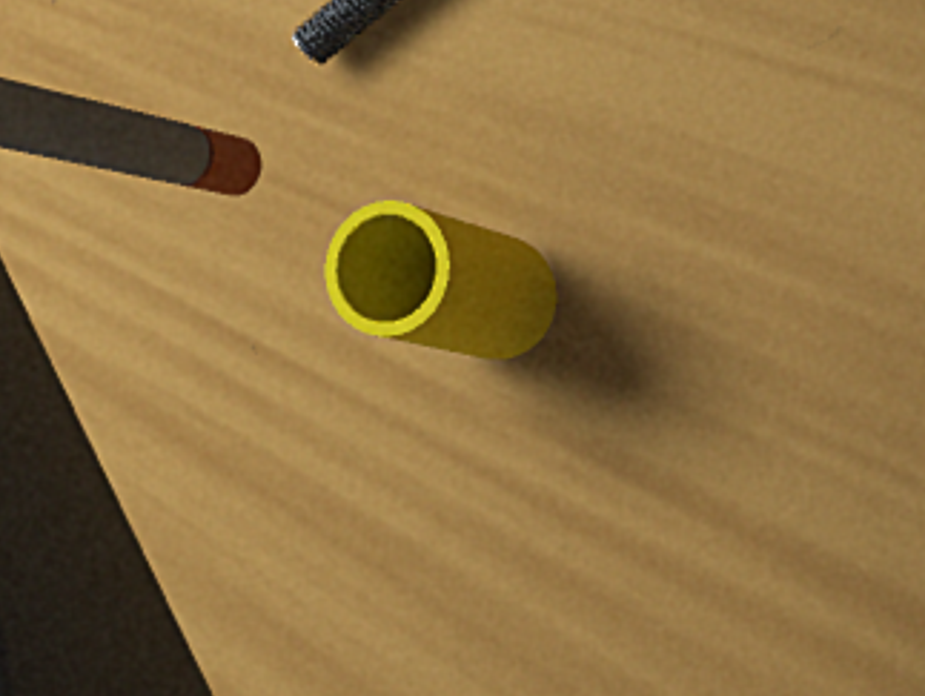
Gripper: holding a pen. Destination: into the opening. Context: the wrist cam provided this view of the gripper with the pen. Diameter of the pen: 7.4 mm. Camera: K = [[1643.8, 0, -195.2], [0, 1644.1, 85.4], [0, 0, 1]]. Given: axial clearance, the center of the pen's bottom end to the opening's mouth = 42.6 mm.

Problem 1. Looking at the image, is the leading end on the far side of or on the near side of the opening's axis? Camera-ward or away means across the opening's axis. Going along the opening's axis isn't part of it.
Near side

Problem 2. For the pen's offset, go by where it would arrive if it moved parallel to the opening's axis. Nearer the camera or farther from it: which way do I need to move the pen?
Farther from it.

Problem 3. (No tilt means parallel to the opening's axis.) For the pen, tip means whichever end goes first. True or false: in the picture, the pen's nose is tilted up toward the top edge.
True

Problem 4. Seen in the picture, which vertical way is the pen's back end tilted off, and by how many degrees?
Down, 2°

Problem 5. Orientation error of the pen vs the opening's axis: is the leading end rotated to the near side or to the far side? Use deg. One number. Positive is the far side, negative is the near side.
1

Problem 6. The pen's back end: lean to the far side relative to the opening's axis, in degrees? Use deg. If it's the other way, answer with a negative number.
-1

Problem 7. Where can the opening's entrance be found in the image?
[385, 268]

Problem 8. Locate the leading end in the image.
[240, 167]

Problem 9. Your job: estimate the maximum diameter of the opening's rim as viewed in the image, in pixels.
108

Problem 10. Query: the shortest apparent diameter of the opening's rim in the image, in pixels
98

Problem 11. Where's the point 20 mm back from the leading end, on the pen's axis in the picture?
[139, 144]

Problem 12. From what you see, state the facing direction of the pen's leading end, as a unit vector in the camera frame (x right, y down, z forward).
[0.76, 0.17, 0.63]

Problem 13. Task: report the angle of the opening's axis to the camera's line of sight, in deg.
32

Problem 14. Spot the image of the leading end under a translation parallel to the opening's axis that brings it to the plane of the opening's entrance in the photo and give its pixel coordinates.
[422, 222]

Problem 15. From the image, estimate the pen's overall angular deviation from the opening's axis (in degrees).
3
